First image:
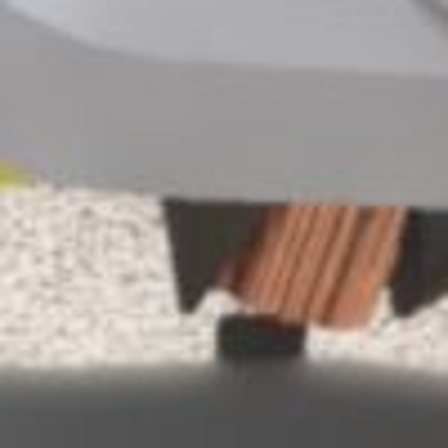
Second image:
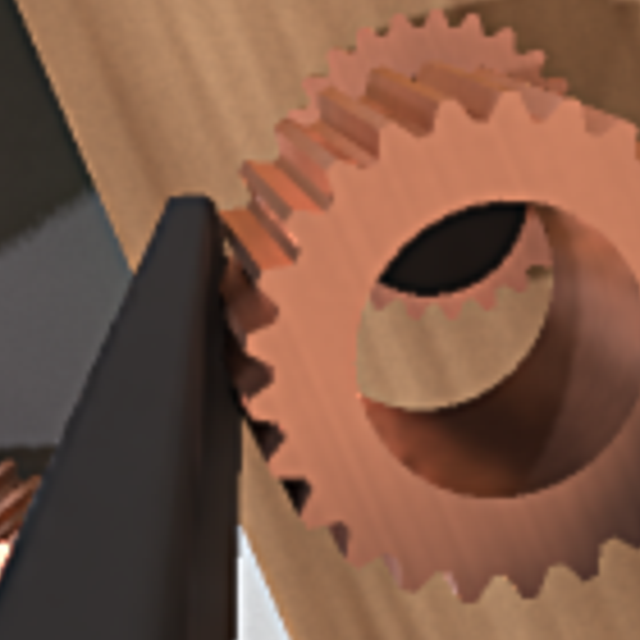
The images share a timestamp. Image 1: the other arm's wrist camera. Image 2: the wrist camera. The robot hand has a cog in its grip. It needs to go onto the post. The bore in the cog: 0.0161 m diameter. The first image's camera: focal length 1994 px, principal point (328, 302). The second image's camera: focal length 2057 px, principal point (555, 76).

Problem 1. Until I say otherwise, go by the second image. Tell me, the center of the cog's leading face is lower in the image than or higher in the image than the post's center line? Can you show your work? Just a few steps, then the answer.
Leading end at (427, 281), post at (429, 197)
Gap along the axis ≈ 5.9 mm
Pushed straight on, it lands at (428, 272)
Its miss has a component of 74.7 px down in the image
Scale that way ≈ 15.43 px/mm
Offset = 74.7 / 15.43 = 4.8 mm
So: Lower

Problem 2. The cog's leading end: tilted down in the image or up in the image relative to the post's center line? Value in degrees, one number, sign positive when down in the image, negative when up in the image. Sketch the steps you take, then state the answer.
Leading end at (427, 281)
10 mm back along its center line: (464, 314)
If it were straight, that would be at (425, 299)
The difference has a component of 15.8 px down in the image
At about 17.49 px/mm, that's 15.8 / 17.49 = 0.9 mm
Its rear end leans asin(0.9 / 10) = 5° that way, so its leading end points up in the image
So: -5

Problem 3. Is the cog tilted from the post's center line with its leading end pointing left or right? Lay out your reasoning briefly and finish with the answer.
Leading end at (427, 281)
10 mm back along its center line: (464, 314)
If it were straight, that would be at (425, 299)
The difference has a component of 38.8 px right
At about 17.52 px/mm, that's 38.8 / 17.52 = 2.2 mm
Its rear end leans asin(2.2 / 10) = 13° that way, so its leading end points left
So: Left
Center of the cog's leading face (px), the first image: (274, 289)
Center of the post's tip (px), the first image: (262, 322)
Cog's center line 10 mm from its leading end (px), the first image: (299, 221)
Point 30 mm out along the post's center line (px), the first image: (283, 107)
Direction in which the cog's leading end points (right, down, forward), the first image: [-0.33, 0.91, 0.25]
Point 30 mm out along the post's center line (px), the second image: (422, 233)
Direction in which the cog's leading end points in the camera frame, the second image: [-0.27, -0.09, 0.96]
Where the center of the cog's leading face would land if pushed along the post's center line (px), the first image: (270, 331)
